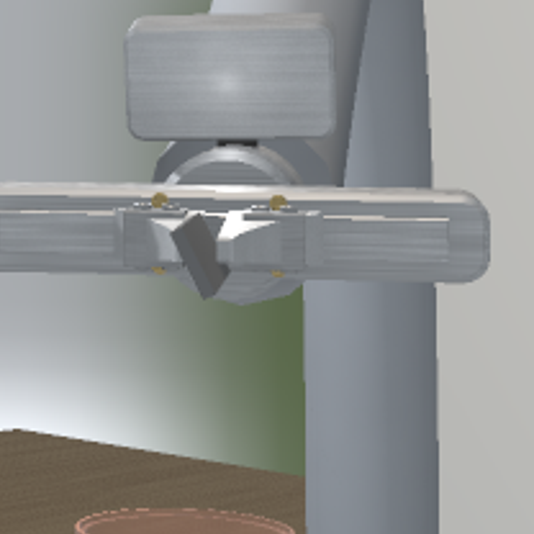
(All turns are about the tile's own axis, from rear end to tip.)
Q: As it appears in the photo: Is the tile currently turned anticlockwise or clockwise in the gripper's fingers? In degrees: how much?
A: 27.5° anticlockwise
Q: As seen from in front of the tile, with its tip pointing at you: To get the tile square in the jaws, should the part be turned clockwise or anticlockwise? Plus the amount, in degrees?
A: 27.5° clockwise
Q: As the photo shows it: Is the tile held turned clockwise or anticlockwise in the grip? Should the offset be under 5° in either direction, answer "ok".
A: Anticlockwise
